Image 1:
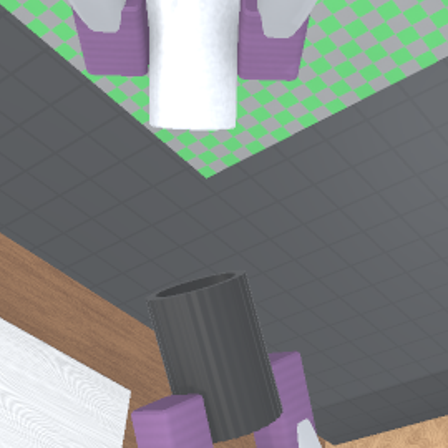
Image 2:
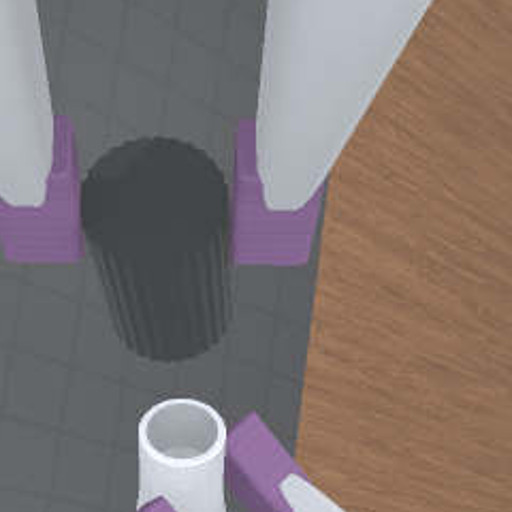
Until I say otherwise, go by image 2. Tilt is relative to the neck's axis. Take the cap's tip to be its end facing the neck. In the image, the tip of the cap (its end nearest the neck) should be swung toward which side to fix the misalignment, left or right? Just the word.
left
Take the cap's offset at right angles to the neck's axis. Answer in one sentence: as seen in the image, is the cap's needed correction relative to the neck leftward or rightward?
Its needed correction is rightward.
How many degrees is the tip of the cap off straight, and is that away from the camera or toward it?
17°, away from the camera
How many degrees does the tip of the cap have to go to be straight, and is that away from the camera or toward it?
17°, toward the camera
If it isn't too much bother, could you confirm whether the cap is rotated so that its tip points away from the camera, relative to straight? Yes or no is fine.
Yes
